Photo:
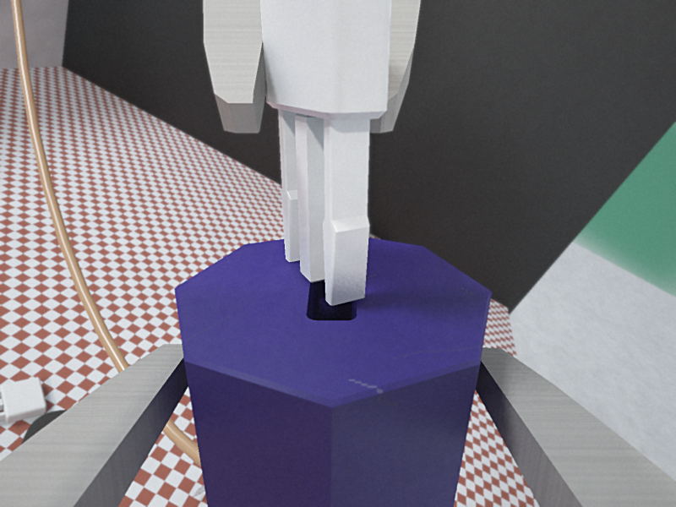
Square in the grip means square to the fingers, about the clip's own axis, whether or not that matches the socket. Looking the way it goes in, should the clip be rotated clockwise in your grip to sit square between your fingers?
Yes
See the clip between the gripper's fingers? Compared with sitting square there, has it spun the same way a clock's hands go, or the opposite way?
It has spun the opposite way to a clock's hands, by 26°.
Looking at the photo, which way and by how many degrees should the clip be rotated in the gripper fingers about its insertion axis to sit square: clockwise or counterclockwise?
clockwise, 26°
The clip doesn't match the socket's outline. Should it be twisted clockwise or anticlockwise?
clockwise
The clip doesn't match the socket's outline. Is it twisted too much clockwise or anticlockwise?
anticlockwise
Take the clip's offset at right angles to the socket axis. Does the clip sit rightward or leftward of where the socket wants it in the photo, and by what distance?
Leftward, 1.9 mm
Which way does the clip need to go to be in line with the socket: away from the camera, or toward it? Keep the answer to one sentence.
It needs to go toward the camera.
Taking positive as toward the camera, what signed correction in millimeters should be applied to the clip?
+1.6 mm
